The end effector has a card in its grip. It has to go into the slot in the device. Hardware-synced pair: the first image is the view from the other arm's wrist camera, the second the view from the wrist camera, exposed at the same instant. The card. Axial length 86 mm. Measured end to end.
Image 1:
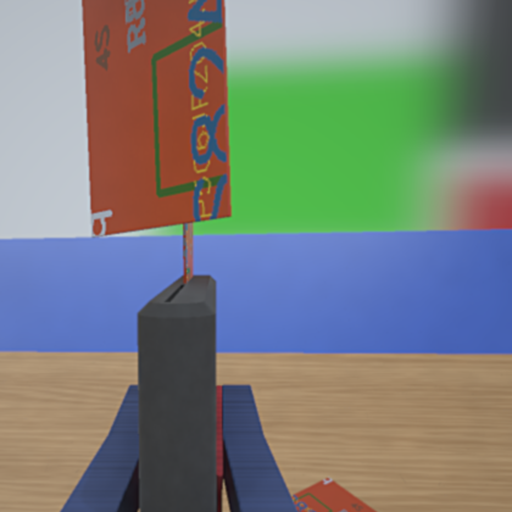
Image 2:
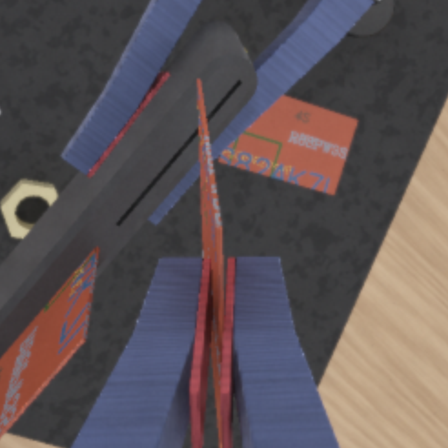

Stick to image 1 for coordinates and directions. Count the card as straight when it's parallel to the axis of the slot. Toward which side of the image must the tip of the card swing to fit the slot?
Left

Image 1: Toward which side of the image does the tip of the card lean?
Right

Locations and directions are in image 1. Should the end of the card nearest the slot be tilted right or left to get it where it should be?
left

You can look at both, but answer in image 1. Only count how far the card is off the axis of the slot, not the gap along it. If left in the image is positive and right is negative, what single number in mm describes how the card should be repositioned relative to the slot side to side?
-5.8 mm

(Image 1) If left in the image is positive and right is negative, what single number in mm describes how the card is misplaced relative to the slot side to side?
+5.8 mm

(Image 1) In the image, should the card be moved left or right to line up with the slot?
Right

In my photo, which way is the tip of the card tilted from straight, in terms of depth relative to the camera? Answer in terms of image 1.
Toward the camera

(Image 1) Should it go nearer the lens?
No

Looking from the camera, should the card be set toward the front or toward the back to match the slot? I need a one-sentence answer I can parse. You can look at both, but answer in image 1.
It should be set toward the back.

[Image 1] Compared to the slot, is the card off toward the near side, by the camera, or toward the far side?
Toward the near side, 2.0 mm.
